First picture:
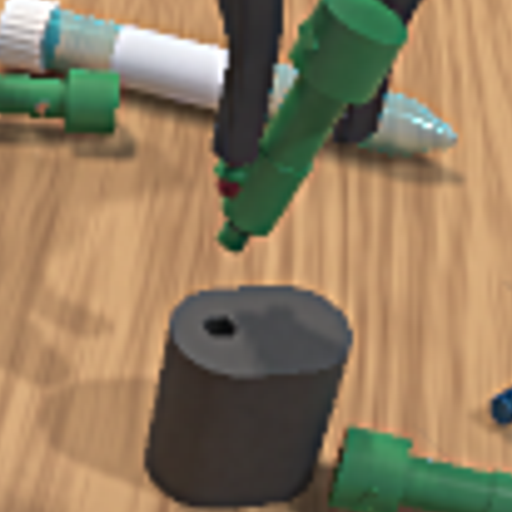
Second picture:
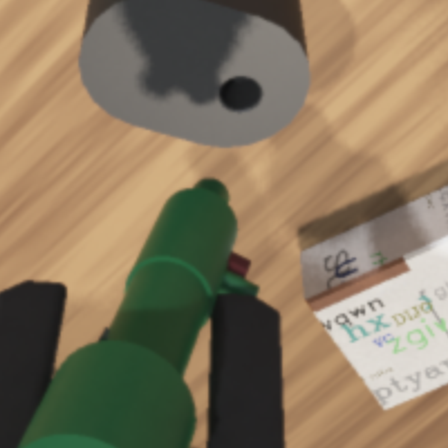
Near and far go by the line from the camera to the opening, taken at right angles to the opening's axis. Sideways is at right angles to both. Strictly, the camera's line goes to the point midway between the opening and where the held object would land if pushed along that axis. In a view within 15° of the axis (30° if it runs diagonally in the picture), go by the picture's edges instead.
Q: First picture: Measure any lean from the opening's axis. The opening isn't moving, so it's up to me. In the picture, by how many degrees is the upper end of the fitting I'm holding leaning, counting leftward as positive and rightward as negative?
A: -17.4°
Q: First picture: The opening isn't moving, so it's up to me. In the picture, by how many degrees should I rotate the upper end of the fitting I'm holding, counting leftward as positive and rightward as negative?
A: 17.4°
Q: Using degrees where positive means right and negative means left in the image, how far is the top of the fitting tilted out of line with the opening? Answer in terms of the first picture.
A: 17.4°
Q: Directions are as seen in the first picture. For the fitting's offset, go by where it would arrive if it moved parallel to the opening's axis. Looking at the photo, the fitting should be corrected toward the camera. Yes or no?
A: Yes
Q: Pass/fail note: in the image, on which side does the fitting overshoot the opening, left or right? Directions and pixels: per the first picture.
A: Left
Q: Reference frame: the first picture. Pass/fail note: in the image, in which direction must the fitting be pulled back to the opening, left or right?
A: Right
